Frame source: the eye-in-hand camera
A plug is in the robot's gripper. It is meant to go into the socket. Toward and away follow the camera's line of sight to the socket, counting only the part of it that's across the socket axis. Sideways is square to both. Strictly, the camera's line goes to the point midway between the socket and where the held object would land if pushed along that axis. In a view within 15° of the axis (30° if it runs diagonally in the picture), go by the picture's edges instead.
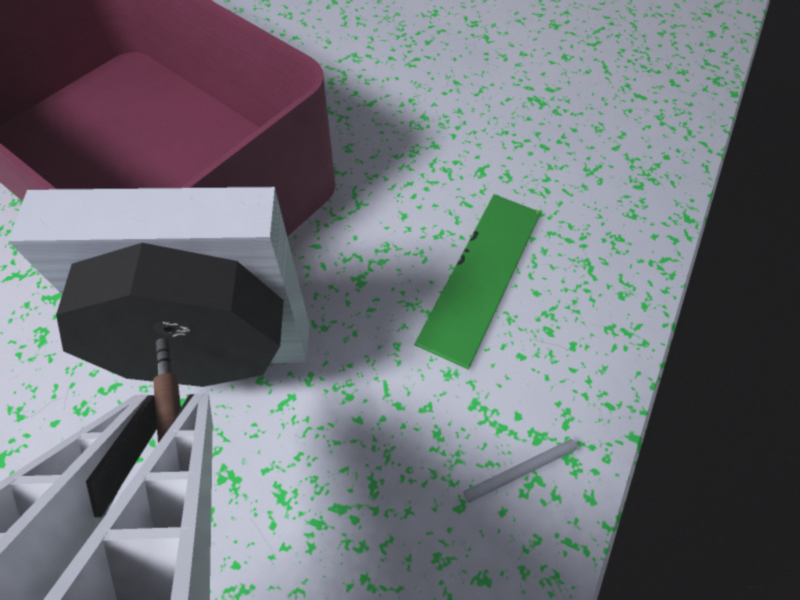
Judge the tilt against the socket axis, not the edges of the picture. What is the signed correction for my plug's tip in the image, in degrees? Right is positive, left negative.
12°
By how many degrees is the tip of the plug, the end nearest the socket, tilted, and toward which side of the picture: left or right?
12° to the left
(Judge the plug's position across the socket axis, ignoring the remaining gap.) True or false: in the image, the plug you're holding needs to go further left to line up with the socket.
False
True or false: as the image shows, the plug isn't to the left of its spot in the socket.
False
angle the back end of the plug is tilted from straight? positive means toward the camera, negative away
+13°
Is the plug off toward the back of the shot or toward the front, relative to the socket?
Toward the back
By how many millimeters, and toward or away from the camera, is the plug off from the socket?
3.1 mm away from the camera.
